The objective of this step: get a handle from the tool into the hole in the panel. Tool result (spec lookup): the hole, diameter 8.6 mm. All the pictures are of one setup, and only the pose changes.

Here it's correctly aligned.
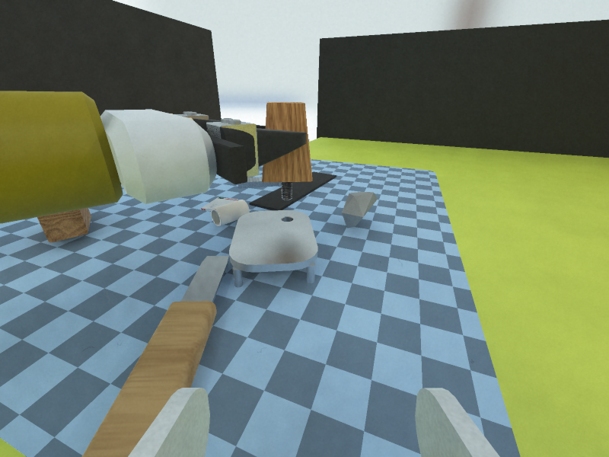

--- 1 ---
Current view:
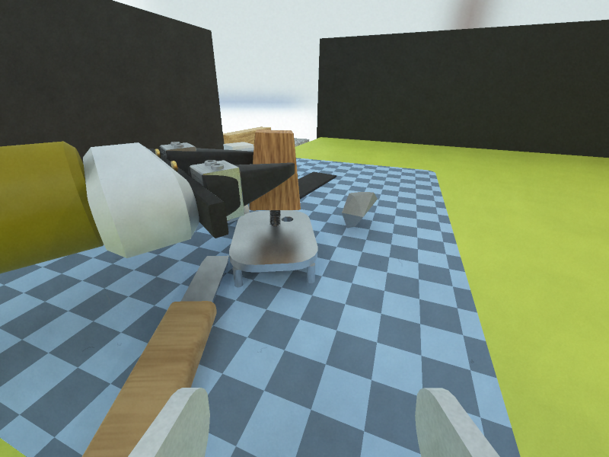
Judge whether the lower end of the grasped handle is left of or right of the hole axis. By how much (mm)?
9.0 mm left

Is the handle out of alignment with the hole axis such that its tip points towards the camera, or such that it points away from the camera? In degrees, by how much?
2.0° towards

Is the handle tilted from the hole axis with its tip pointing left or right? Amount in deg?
1.5° left

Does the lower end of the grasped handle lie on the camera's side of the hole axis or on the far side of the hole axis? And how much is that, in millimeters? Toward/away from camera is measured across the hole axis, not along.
9.8 mm to the camera's side
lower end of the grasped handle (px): (275, 224)
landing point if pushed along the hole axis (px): (275, 225)
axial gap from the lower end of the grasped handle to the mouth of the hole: 0.6 mm
